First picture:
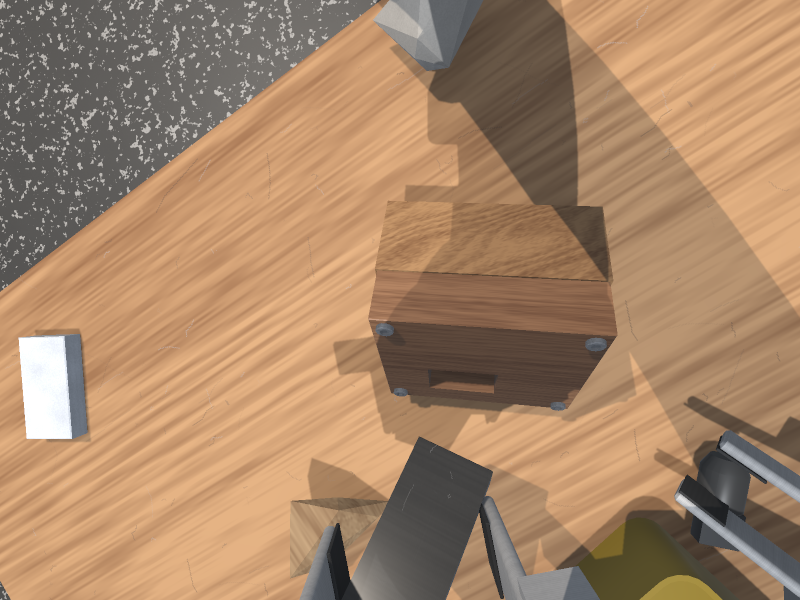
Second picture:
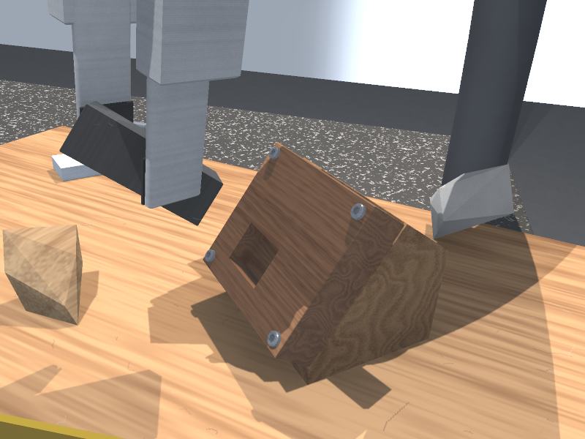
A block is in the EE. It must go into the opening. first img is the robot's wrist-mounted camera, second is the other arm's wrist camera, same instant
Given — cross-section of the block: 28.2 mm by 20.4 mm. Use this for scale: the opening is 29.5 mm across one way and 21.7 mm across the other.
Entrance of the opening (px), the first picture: (462, 381)
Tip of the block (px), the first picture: (455, 460)
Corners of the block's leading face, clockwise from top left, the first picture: (419, 436), (493, 471), (490, 483), (422, 450)
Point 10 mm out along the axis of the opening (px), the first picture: (460, 403)
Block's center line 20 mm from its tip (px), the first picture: (432, 513)
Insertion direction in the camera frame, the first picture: [0.13, -0.85, 0.52]
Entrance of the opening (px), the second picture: (252, 254)
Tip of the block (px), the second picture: (207, 197)
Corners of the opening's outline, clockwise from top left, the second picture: (251, 222), (278, 249), (253, 288), (228, 258)
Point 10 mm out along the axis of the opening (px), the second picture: (237, 247)
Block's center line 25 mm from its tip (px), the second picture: (155, 168)
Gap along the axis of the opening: 37.1 mm
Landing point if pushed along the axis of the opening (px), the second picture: (268, 227)
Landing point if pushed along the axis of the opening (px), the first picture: (461, 367)
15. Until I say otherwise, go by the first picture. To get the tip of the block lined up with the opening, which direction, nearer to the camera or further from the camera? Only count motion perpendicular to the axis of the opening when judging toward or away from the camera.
Further
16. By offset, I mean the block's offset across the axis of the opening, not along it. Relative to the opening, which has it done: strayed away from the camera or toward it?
toward
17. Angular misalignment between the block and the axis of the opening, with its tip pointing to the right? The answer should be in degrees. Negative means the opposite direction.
19.6
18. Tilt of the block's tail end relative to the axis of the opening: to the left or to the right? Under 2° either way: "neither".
Left
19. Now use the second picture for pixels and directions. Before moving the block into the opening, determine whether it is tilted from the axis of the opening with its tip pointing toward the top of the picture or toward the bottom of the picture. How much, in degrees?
4.6° down
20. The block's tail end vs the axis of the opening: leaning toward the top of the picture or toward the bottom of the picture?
Up
